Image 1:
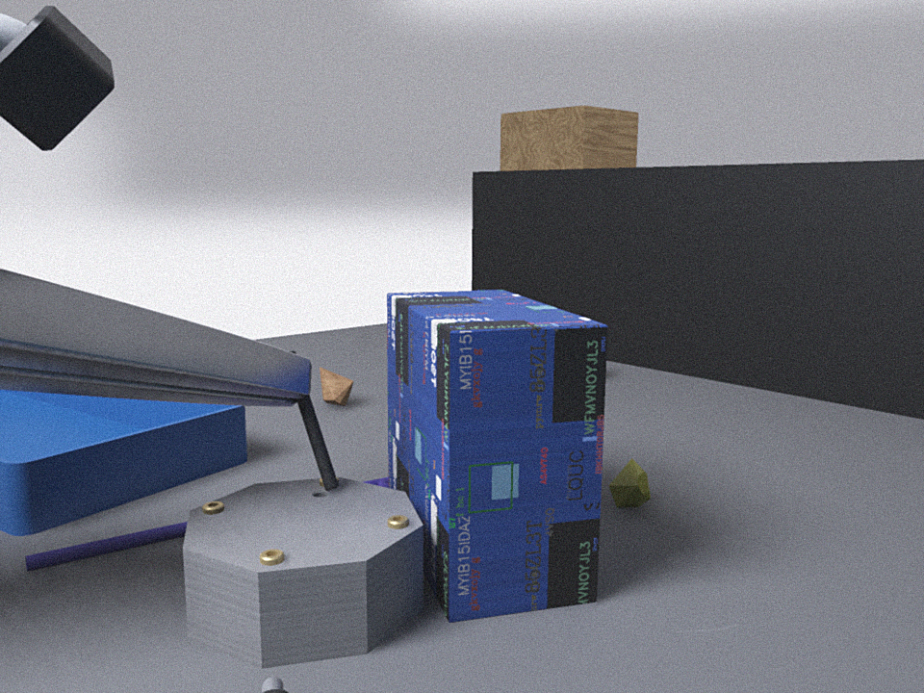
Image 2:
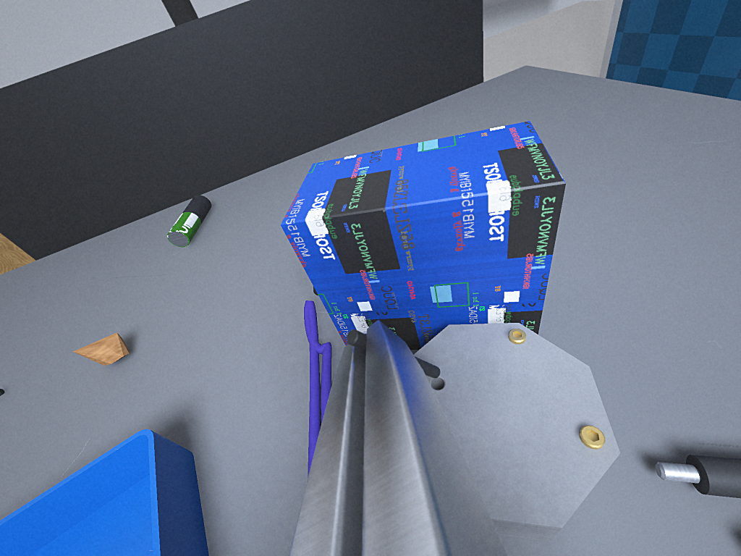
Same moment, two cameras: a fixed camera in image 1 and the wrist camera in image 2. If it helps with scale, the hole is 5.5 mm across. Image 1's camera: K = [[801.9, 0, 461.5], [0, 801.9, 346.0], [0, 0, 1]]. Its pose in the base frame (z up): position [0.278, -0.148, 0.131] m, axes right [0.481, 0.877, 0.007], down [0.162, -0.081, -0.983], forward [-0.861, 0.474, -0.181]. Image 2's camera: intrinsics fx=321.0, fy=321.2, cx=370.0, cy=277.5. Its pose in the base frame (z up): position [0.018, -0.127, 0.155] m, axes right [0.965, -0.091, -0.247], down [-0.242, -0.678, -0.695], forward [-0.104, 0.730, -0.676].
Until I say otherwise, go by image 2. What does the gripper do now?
Swing the held dowel's tail end 26.4° right and 10.2° farther from the camera, pivoting on its bottom. Move the held dowel 4.2 mm closer to the camera. Then push it straight in.
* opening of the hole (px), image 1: (321, 493)
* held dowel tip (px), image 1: (332, 489)
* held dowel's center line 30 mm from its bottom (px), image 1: (306, 409)
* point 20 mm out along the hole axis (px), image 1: (319, 439)
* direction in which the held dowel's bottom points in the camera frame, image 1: [0.33, 0.93, -0.16]
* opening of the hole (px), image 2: (437, 383)
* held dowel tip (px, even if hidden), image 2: (435, 372)
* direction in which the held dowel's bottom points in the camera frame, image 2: [0.64, 0.41, 0.65]
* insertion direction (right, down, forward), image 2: [0.25, 0.69, 0.68]
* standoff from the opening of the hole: 1.1 mm
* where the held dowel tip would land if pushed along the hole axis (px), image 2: (435, 373)
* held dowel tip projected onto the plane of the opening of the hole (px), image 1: (332, 492)
